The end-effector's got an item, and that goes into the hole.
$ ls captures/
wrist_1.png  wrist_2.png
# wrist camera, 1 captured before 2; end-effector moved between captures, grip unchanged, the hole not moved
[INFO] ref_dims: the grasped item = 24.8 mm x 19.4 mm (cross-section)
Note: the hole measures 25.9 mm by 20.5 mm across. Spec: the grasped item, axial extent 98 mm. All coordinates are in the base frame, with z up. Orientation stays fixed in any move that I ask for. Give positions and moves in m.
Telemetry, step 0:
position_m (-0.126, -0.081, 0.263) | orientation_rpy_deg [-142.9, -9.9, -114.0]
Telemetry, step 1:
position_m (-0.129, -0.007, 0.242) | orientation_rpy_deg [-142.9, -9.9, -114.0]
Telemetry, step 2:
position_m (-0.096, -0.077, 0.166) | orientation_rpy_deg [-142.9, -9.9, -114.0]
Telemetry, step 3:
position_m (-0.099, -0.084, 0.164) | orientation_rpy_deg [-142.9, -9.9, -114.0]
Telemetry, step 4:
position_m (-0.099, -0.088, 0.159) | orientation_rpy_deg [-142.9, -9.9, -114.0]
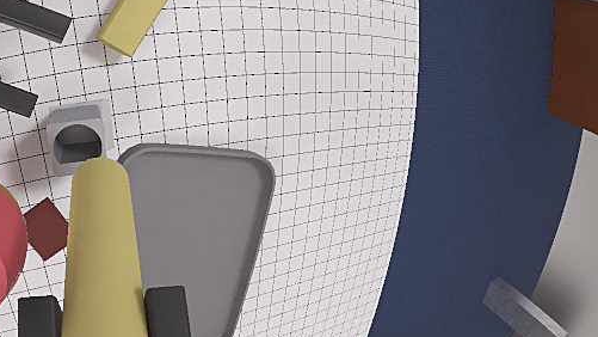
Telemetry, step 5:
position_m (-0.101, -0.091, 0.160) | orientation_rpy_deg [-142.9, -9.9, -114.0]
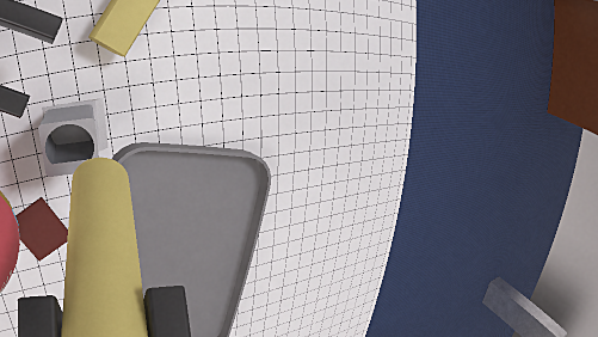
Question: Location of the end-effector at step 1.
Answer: (-0.129, -0.007, 0.242)
